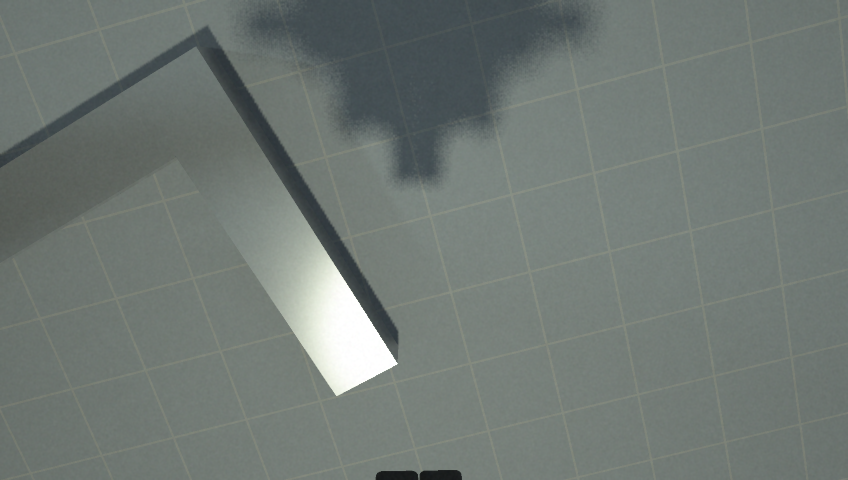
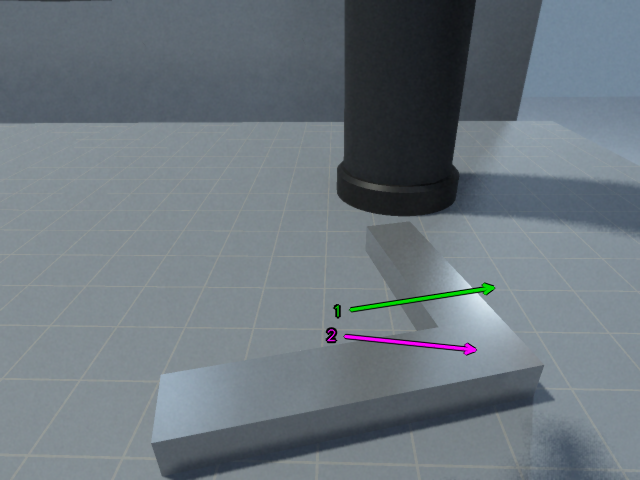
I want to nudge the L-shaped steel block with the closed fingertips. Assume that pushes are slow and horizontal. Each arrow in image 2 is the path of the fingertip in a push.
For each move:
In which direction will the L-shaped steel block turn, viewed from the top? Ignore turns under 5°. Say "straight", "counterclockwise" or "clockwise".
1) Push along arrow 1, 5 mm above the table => clockwise
